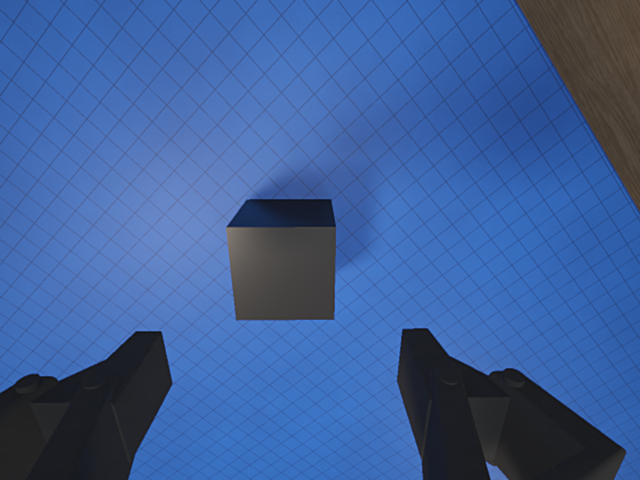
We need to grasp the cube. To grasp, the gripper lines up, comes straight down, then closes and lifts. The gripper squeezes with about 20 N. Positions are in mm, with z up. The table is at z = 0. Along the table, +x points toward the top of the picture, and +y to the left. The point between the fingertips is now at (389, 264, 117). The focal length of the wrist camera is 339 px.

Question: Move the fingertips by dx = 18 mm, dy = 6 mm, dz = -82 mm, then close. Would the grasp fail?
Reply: No.

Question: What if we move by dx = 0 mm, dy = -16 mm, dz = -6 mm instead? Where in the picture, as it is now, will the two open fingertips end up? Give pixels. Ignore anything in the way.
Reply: (226, 344) and (444, 342)

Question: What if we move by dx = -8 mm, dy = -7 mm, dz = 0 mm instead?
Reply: (195, 378) and (420, 375)
